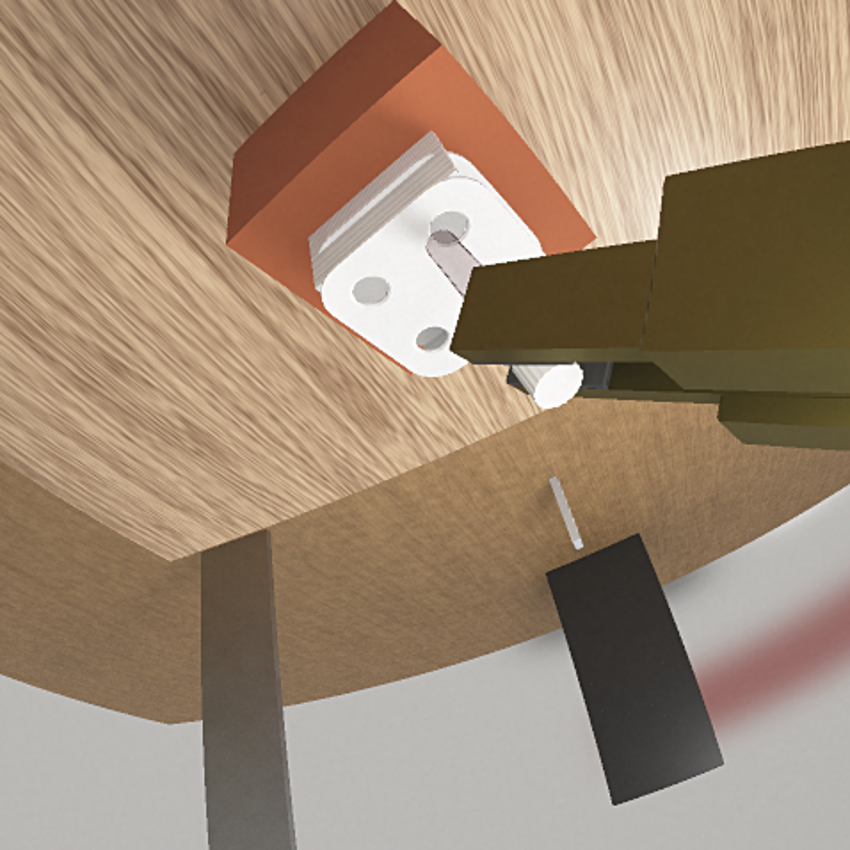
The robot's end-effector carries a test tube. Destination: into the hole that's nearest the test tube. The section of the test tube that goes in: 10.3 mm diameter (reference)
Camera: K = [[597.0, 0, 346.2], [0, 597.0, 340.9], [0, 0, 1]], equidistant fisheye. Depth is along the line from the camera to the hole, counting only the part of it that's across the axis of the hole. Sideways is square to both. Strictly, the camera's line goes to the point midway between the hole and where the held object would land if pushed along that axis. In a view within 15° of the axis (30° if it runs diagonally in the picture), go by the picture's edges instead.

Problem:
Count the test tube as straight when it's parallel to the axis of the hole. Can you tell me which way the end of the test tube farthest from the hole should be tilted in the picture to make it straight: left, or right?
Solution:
Left
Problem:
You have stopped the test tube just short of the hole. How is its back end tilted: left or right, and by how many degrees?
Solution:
Right, 10°
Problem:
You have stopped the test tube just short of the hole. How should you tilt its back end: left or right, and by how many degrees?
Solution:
Left, 10°
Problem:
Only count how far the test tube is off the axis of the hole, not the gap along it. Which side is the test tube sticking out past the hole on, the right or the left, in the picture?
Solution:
left
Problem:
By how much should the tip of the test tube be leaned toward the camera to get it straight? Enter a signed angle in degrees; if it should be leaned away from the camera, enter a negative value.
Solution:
4°
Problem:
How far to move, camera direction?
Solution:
2.0 mm toward the camera.
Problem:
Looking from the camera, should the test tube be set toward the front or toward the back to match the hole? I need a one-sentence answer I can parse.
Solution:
It should be set toward the front.
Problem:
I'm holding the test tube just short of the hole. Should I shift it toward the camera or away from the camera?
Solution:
I should shift it toward the camera.
